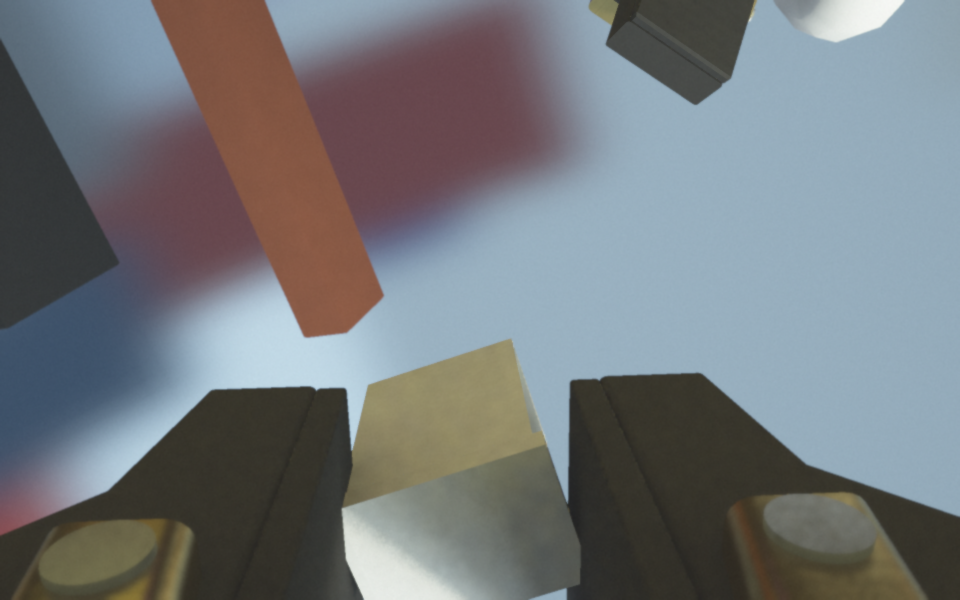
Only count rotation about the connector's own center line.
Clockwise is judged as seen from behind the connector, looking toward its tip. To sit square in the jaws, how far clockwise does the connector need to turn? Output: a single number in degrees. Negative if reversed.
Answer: 17.2
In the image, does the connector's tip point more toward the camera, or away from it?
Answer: away
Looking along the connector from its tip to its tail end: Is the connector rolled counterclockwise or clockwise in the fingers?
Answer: clockwise
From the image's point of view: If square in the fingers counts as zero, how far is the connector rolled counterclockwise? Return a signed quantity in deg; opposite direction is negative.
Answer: 17.2
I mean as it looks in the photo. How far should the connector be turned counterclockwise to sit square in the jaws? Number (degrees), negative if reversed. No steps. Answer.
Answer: -17.2
